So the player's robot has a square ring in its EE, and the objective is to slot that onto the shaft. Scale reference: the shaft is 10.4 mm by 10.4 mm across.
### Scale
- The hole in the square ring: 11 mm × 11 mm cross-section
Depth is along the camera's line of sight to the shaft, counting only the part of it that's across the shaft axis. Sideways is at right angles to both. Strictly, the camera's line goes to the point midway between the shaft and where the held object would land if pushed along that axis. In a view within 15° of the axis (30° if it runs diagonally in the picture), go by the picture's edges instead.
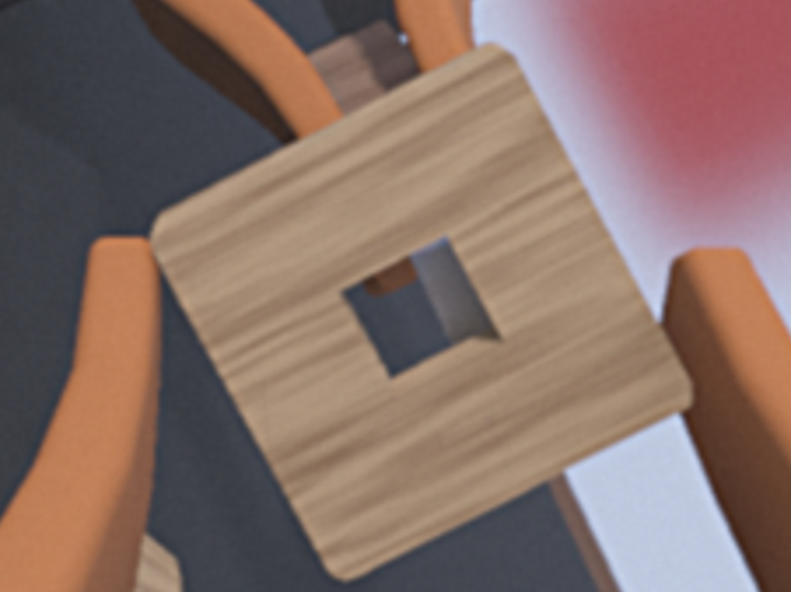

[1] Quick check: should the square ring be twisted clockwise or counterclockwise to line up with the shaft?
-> clockwise
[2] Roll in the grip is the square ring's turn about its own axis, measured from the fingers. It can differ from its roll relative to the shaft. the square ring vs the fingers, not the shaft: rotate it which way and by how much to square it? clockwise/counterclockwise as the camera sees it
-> clockwise, 29°
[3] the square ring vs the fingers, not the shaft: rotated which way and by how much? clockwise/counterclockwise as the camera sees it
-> counterclockwise, 29°
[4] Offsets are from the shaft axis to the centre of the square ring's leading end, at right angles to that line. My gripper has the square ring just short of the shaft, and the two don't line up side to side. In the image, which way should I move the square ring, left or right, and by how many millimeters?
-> Right, 6.5 mm
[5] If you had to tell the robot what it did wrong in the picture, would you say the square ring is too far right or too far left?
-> I'd say it's too far left.
